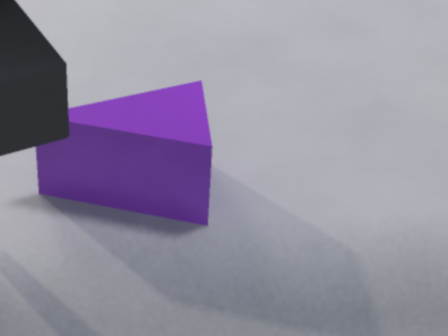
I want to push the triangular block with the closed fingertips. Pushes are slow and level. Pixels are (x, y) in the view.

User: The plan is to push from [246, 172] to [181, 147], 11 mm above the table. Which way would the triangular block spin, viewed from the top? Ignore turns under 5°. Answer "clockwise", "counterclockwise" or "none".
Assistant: counterclockwise
